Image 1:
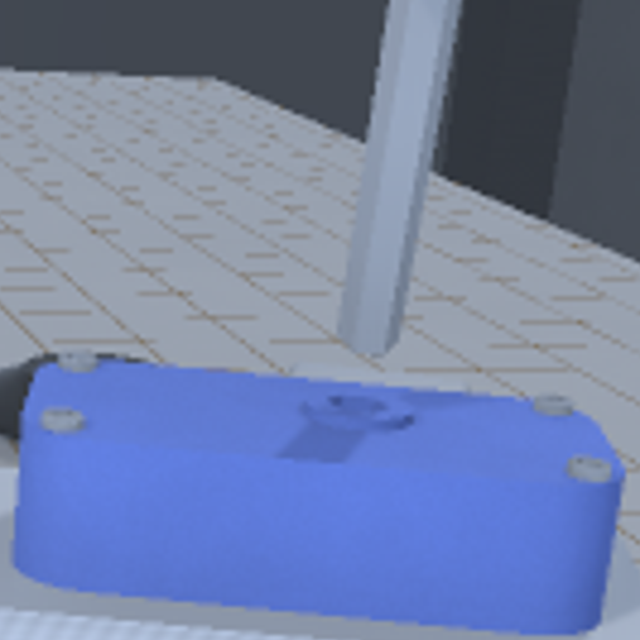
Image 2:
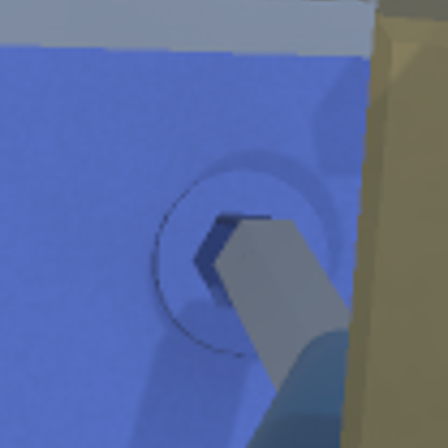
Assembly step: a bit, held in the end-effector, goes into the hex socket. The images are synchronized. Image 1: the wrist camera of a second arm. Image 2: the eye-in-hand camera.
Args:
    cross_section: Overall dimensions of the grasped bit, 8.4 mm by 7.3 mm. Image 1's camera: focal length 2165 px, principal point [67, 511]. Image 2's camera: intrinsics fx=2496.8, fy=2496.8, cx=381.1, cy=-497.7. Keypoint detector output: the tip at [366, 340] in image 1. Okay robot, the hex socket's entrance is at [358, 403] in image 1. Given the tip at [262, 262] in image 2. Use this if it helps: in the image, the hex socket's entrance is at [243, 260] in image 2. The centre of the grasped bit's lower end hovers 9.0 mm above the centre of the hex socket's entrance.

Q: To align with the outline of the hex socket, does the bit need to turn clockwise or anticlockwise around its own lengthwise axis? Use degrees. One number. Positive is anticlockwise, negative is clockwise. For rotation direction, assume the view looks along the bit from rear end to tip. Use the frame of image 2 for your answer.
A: 0
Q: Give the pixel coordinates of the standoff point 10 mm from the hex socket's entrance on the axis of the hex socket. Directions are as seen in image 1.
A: [367, 332]
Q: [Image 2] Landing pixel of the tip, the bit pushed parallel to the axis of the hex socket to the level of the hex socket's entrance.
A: [243, 270]
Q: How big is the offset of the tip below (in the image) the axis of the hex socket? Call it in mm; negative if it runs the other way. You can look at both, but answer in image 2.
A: 0.8
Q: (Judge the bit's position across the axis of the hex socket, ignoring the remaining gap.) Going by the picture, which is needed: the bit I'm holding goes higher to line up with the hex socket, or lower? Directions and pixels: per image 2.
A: higher
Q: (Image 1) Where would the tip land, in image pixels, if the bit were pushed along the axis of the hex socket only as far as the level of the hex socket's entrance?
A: [358, 405]
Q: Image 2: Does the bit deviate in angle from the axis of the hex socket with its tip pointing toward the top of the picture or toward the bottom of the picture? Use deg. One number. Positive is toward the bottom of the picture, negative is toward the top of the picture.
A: -21
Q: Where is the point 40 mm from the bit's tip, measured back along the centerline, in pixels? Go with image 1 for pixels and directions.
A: [412, 72]
